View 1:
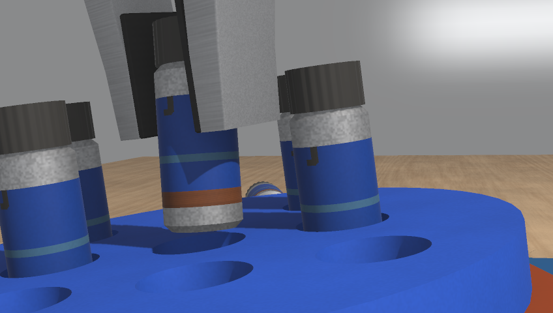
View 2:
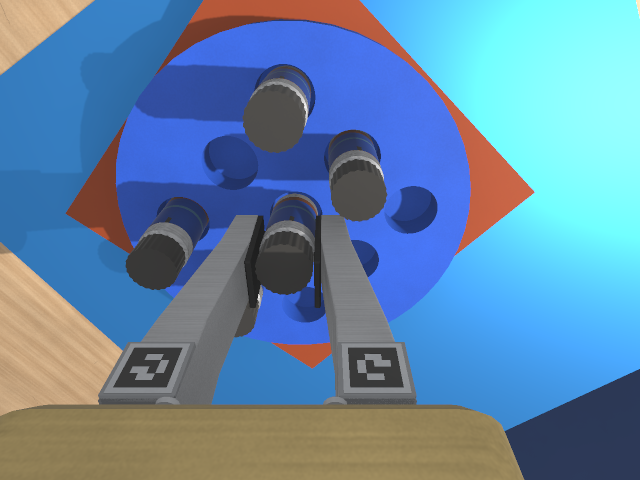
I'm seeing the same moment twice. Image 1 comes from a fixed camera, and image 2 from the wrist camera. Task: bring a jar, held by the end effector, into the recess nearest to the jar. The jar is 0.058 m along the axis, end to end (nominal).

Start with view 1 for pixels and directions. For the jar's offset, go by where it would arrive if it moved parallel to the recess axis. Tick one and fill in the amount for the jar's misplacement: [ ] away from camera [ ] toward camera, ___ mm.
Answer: Away from camera, 1.8 mm
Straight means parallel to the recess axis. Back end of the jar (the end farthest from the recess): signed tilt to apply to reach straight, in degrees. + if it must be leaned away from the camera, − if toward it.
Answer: -4°
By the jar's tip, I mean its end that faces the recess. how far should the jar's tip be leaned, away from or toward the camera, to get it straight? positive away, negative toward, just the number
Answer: +4°
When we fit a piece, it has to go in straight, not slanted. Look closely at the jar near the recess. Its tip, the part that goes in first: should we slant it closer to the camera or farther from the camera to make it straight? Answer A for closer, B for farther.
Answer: B
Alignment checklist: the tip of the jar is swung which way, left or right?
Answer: left
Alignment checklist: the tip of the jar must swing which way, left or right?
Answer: right
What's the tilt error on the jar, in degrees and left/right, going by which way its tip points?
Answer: 4° left
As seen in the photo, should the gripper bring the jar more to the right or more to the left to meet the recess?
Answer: It should bring it more to the left.
